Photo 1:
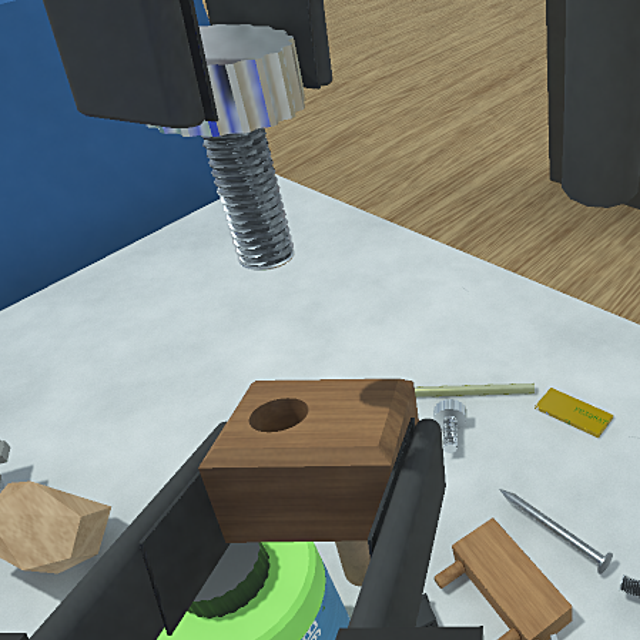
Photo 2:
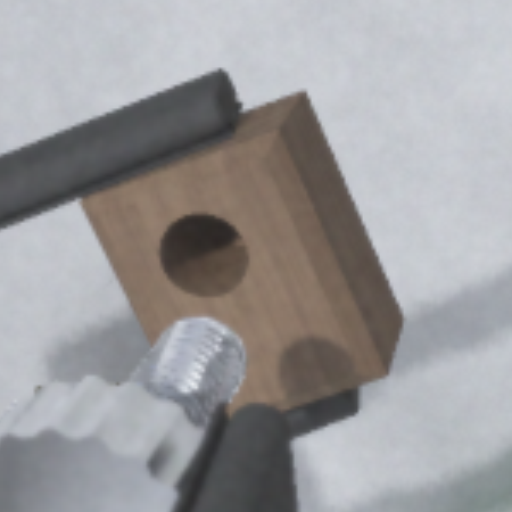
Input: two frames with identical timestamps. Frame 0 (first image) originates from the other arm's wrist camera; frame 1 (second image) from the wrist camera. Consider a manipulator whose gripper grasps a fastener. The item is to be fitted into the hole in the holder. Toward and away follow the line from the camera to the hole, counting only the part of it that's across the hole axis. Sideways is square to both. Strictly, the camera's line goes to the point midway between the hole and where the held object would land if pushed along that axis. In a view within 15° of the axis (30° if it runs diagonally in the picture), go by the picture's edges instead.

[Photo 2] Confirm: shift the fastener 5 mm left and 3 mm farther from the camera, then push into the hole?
No. Swing the fastener's rear end 3° right and 6° closer to the camera, pivoting on its tip. Then make that move, and guide it straight in.
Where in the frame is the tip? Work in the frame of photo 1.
(267, 257)
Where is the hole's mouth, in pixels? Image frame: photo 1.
(279, 414)
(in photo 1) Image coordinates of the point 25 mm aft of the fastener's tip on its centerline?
(218, 79)
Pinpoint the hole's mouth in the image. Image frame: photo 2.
(203, 256)
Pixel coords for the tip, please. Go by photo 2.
(204, 355)
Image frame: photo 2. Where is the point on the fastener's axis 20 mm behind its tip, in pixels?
(120, 479)
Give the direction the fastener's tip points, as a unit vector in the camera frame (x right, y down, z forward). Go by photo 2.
[0.13, -0.42, 0.90]
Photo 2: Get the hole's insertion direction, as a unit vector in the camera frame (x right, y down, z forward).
[0.03, -0.36, 0.93]
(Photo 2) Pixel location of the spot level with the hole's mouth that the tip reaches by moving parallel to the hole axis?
(259, 256)
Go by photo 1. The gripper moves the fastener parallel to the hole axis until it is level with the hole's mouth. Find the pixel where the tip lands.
(301, 395)
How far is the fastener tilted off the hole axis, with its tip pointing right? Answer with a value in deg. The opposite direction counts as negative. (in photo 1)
1
